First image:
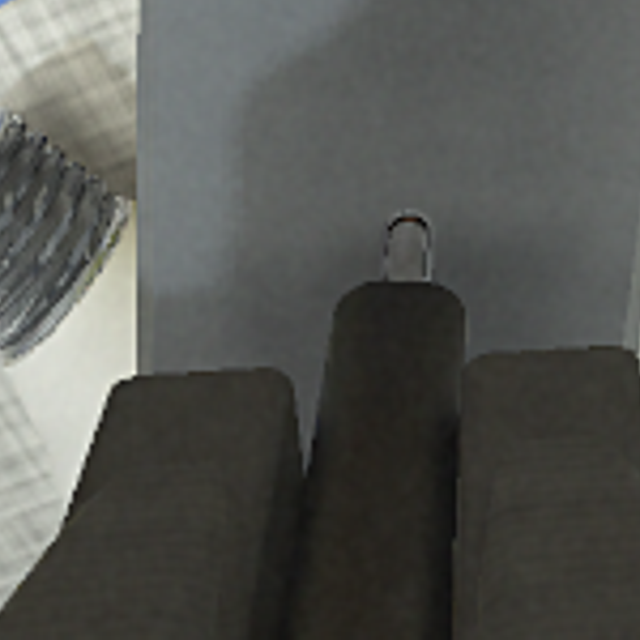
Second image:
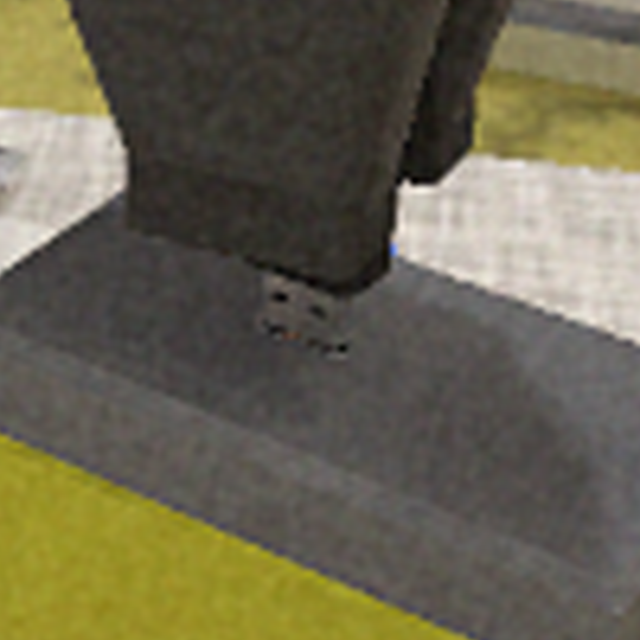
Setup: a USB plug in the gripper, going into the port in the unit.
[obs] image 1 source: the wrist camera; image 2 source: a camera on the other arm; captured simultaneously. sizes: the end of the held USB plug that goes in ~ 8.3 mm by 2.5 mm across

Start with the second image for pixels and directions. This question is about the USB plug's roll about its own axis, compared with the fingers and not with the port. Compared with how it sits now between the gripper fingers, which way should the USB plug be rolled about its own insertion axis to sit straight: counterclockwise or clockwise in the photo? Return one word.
counterclockwise
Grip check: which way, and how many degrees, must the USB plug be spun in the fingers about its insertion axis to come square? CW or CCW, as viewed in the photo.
CCW 7°
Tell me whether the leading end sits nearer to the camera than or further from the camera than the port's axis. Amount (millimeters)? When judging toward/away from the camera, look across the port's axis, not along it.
0 mm
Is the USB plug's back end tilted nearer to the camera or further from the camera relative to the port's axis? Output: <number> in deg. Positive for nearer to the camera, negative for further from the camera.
0
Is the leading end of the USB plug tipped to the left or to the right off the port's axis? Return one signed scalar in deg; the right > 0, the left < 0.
0
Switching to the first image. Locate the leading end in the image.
[405, 270]
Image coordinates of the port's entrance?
[406, 266]
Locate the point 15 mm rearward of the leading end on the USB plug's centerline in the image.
[384, 492]
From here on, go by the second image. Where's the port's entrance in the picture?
[303, 332]
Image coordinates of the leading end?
[302, 330]
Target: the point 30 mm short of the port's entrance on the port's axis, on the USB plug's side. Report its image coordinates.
[338, 19]
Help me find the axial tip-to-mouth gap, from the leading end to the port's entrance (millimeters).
0
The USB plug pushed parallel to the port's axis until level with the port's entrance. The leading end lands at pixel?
[301, 332]
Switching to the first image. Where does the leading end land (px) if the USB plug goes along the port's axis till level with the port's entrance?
[405, 268]
